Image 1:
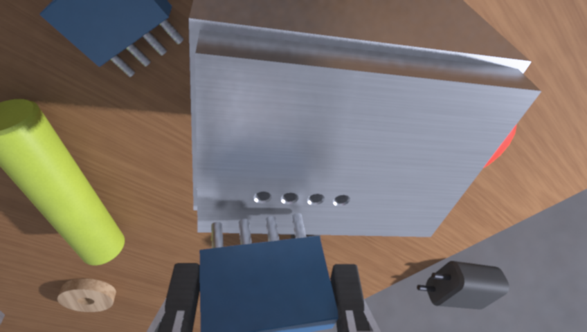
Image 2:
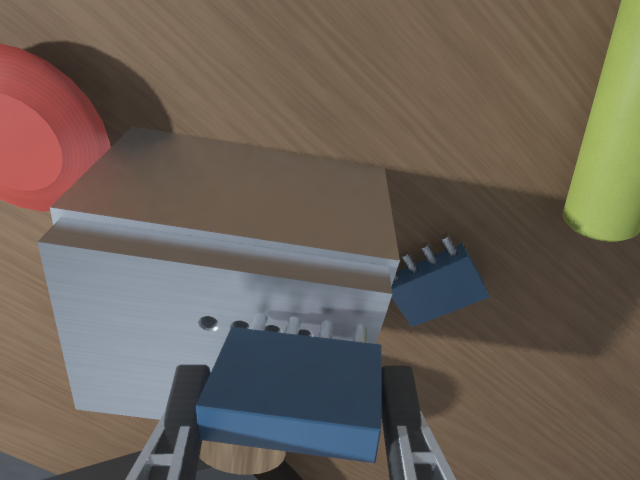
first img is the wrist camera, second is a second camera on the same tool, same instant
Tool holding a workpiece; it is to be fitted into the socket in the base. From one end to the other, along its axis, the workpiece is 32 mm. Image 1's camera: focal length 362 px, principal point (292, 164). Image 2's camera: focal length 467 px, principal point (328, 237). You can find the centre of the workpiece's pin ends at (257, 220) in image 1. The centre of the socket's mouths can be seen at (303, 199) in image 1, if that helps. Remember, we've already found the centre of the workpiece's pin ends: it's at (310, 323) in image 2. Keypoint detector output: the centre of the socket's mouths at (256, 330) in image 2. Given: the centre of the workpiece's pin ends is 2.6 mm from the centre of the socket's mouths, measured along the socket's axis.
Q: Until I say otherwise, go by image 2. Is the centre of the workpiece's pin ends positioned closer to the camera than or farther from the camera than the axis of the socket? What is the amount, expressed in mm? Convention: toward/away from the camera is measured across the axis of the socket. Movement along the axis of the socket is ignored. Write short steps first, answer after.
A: Image 2: leading end at (310, 323), socket at (256, 330)
Image 1: leading end at (257, 220), socket at (303, 199)
Let g be the gap along the axis, d the offset away from image 2's camera, and s the offset to the right in image 2
s ≈ 12.9 mm
In image 2 it looks -3.8 mm out along the axis: 0.73 g + 0.69 d - 0.05 s = -3.8
In image 1 it looks 4.3 mm out along the axis: 0.78 g - 0.61 d - 0.17 s = 4.3
Solving: g = 2.6 mm, d = -7.3 mm
So: 7.3 mm closer
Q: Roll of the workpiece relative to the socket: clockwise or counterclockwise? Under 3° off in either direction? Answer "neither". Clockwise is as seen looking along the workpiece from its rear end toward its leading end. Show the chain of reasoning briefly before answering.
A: Across its leading end, its midline runs from (256, 317) to (366, 330)
Matched to the socket, that would run from (256, 312) to (365, 335)
So it's rolled about 6° counterclockwise
So: counterclockwise
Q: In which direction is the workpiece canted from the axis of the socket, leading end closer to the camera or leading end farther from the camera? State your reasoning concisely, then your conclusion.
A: If it were straight, the workpiece would be seen about 45° from end-on
It's seen about 39° from end-on
Its rear end leans 45 - 39 = 6° closer to the camera, so its leading end points farther from the camera
So: farther
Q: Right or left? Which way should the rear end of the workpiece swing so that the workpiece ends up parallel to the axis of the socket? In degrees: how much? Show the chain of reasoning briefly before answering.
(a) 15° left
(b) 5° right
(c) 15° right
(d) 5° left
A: Leading end at (310, 323)
30 mm back along its center line: (288, 425)
If it were straight, that would be at (301, 438)
The difference has a component of 14.9 px left
At about 5.37 px/mm, that's 14.9 / 5.37 = 2.8 mm
Its rear end leans asin(2.8 / 30) = 5° that way, so its leading end points right
So: b
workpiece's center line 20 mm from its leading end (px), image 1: (265, 285)
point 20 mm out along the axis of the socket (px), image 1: (311, 258)
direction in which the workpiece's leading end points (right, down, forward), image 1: [-0.17, -0.77, 0.61]
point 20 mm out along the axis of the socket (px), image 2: (242, 397)
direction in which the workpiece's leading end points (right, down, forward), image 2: [0.10, -0.46, 0.88]
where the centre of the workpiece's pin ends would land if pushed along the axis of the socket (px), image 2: (311, 316)
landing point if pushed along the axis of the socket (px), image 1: (257, 213)
